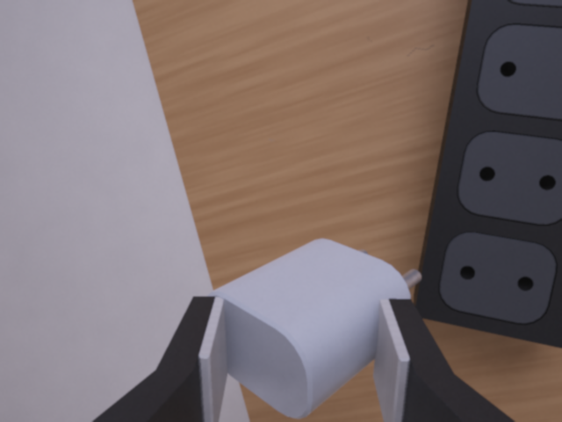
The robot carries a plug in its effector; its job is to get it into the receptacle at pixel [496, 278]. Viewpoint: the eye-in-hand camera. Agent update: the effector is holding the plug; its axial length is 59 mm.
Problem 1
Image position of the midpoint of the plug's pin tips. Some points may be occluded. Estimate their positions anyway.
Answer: [389, 264]

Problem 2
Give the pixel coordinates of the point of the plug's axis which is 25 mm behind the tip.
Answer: [339, 296]

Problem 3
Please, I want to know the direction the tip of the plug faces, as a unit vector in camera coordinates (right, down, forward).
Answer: [0.70, -0.29, 0.65]

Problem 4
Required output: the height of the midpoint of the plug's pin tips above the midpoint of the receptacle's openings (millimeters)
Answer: 25.2 mm

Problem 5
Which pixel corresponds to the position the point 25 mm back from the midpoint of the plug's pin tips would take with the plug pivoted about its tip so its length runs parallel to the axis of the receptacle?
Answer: [384, 284]

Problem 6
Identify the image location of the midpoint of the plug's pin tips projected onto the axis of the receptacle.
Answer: [509, 297]

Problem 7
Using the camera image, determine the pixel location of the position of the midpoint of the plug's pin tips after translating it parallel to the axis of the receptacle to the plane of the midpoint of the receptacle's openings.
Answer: [392, 250]

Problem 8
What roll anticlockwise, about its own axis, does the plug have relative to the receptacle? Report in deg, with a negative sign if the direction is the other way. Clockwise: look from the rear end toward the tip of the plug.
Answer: 0

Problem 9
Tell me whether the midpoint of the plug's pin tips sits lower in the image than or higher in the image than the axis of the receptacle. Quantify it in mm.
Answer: Higher, 8.1 mm

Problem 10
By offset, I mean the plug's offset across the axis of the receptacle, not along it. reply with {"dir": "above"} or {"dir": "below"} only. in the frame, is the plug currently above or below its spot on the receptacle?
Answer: {"dir": "above"}

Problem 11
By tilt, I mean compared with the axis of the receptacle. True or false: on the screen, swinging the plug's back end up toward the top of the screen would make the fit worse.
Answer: False

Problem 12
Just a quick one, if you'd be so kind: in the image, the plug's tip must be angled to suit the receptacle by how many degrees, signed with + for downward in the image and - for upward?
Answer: +13°

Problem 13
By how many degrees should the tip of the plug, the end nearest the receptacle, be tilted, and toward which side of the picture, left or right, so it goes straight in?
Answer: 30° to the left
